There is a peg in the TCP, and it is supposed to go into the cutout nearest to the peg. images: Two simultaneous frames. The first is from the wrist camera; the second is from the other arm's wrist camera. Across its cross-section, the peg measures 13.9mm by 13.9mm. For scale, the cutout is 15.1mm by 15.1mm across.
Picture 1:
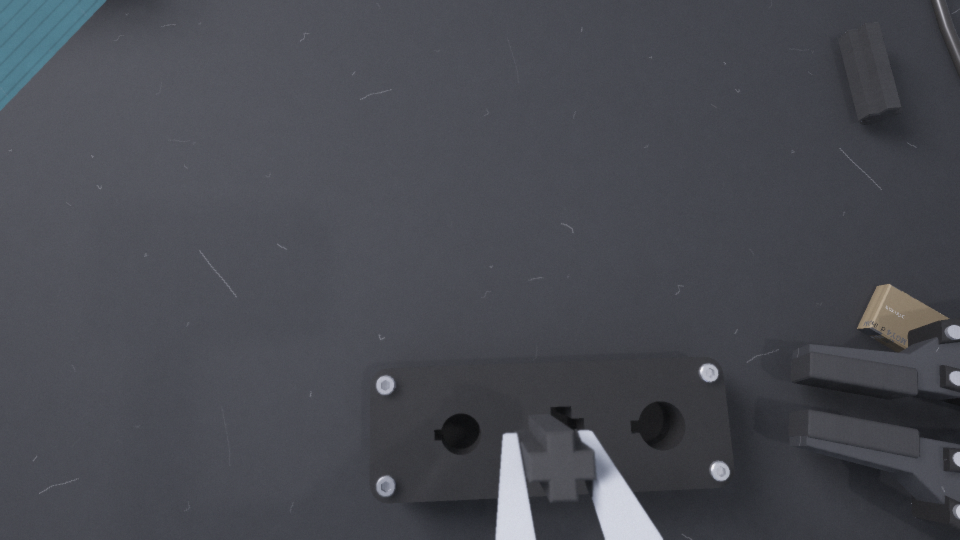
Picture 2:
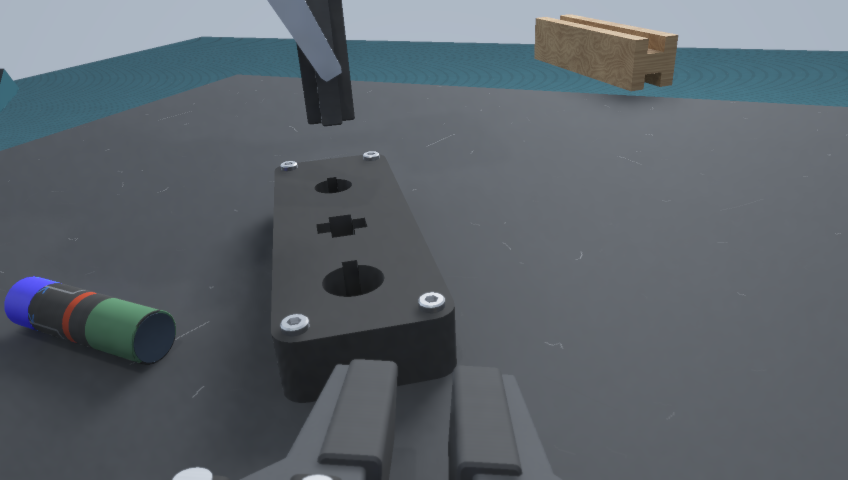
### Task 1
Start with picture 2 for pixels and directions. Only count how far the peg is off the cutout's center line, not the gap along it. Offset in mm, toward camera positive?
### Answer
-11.8 mm
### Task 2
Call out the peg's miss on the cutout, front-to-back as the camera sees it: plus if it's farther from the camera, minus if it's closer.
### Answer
+11.8 mm
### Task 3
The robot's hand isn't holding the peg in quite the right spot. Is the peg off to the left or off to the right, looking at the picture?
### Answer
It's off to the right.
